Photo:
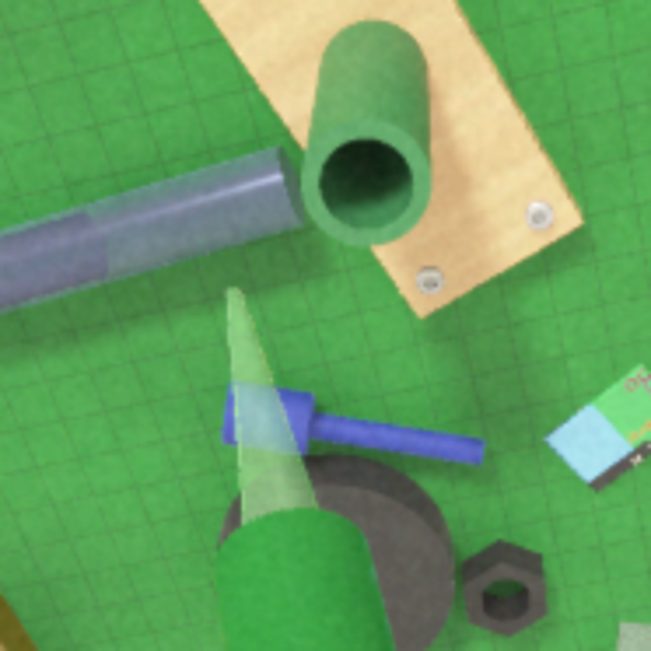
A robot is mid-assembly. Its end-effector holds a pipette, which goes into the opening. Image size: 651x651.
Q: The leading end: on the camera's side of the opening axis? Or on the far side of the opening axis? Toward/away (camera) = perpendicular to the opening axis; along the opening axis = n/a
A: Far side
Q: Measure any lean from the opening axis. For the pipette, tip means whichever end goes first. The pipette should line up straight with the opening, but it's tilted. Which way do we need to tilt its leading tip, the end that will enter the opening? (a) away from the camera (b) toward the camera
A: a
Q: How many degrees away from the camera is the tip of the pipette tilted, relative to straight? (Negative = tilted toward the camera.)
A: -10.1°
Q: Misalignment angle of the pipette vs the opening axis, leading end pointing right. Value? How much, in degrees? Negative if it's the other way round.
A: -13.8
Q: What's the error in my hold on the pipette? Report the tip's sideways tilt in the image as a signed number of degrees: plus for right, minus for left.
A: -13.8°
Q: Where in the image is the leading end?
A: [233, 293]
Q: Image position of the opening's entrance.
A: [366, 184]
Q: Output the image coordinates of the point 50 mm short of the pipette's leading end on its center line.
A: [298, 596]
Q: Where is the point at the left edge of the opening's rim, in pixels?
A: [319, 176]
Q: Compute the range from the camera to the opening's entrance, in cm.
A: 21.0 cm
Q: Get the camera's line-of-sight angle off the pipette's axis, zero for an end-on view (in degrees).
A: 36.8°
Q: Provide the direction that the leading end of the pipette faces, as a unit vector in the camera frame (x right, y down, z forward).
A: [-0.20, -0.73, 0.65]
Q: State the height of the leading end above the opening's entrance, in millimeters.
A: 27.3 mm
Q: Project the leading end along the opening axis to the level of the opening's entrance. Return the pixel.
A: [253, 208]
